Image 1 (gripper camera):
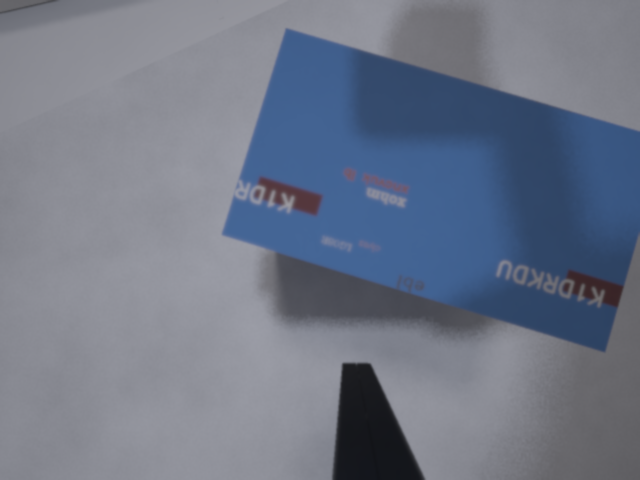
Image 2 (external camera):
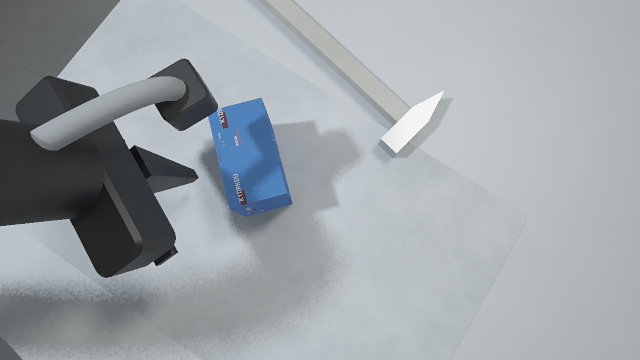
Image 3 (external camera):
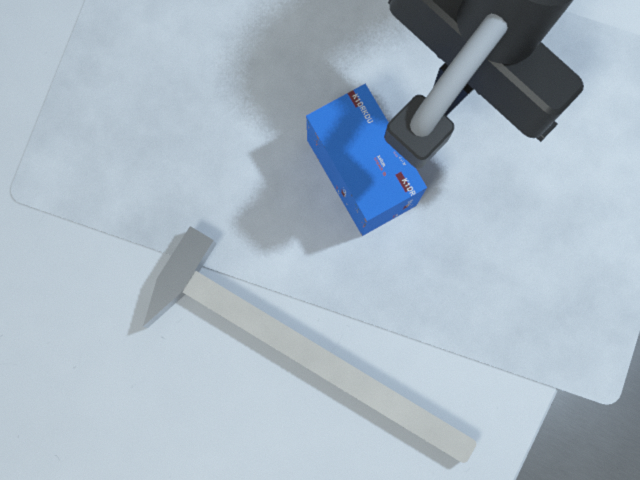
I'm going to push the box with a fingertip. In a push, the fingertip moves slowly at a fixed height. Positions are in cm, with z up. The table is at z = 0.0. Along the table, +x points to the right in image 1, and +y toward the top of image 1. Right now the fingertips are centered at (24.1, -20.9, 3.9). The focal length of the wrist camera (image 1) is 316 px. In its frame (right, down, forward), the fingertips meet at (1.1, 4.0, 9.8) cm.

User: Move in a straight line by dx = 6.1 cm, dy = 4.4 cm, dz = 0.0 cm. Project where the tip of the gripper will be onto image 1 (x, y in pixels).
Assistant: (552, 228)

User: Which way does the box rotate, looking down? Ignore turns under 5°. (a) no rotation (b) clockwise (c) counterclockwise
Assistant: c
